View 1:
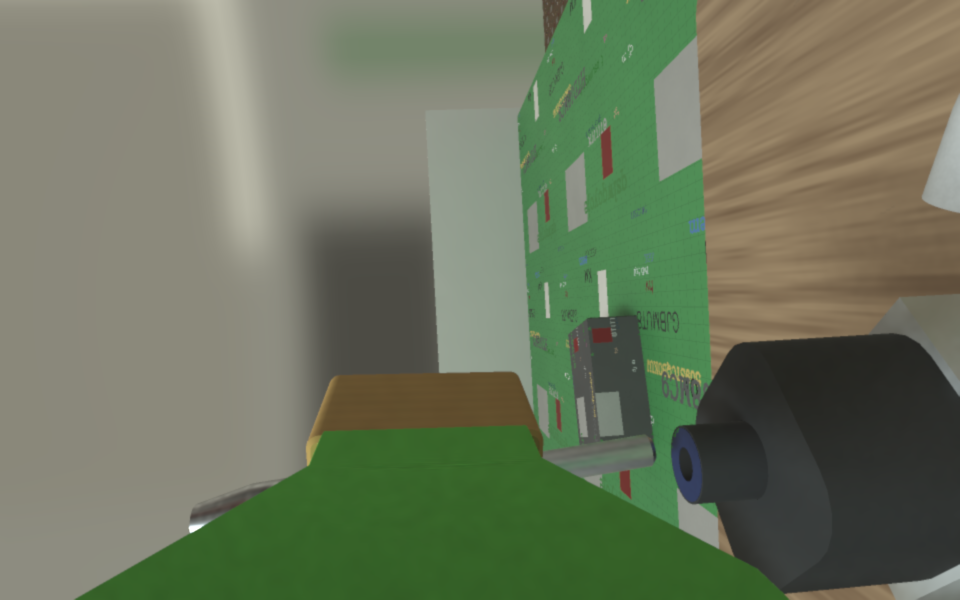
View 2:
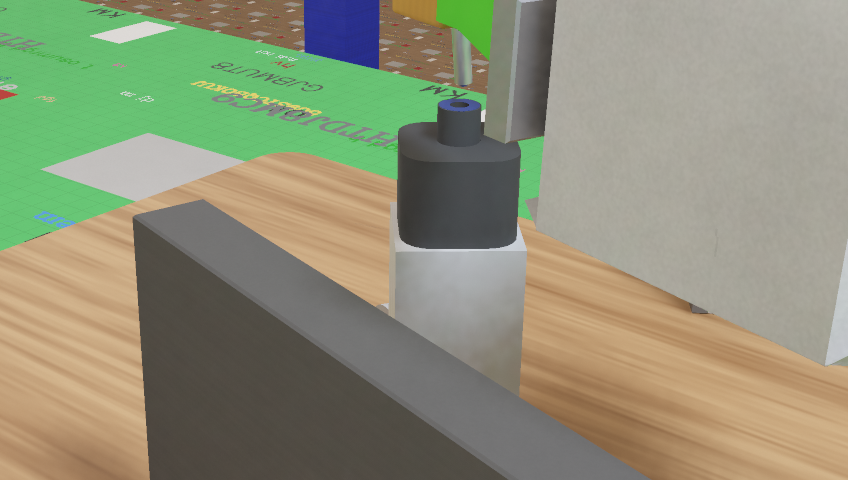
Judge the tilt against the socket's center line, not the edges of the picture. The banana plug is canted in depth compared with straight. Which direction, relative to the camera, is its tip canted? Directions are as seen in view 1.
Toward the camera

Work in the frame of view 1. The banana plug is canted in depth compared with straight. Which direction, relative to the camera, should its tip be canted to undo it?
Away from the camera

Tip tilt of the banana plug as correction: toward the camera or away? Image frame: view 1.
As correction, the tip should be tilted 3° away from the camera.

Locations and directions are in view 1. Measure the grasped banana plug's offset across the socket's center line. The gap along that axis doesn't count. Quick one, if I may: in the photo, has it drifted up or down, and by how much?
Up, 2.1 mm

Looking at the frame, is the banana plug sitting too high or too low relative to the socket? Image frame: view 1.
Too high

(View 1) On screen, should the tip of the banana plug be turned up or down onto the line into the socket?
down

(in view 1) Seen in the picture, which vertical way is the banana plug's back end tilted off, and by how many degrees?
Down, 5°
